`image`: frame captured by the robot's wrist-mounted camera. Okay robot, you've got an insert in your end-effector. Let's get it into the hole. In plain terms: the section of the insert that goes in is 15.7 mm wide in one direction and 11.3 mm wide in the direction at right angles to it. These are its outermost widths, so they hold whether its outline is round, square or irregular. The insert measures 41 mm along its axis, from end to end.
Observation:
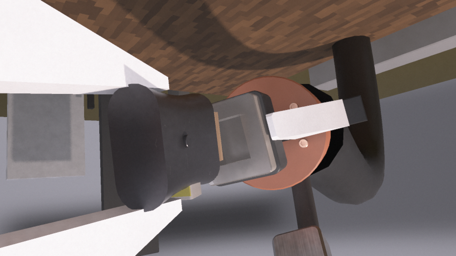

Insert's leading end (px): [205, 137]
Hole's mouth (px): [229, 140]
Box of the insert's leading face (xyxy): [188, 113, 223, 161]
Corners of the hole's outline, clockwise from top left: [209, 122], [239, 114], [250, 158], [220, 165]
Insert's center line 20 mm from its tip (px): [178, 141]
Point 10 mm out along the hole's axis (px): [220, 141]
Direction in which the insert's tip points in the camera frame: [0.32, -0.03, 0.95]
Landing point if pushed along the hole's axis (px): [218, 136]
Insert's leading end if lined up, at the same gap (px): [217, 141]
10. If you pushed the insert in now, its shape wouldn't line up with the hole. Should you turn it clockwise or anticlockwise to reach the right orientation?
Turn it anticlockwise.
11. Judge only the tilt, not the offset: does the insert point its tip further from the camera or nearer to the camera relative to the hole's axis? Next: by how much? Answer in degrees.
0 deg
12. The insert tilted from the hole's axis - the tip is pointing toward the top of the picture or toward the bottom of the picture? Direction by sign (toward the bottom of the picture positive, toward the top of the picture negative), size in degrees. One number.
-1
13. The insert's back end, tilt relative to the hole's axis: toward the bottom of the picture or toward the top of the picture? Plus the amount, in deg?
1 deg down
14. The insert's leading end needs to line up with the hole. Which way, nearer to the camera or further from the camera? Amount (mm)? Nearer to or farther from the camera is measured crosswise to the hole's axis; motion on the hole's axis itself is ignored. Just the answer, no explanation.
4.1 mm nearer
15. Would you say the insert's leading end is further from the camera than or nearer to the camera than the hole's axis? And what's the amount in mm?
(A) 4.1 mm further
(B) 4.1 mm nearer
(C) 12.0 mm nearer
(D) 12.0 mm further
A
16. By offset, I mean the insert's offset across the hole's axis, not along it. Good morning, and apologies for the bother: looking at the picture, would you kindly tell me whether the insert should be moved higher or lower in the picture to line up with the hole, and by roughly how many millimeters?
Lower, by 1.8 mm
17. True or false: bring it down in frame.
True
